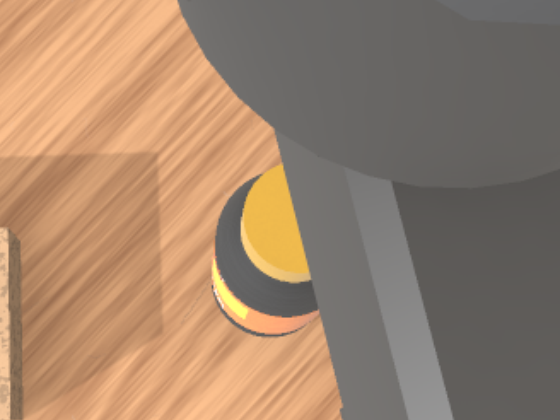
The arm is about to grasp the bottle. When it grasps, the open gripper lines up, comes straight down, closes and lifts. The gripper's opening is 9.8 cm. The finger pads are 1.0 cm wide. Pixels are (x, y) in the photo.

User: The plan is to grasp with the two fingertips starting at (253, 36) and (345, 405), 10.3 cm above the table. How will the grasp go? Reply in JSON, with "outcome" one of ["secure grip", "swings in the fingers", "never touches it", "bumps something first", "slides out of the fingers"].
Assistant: {"outcome": "secure grip"}
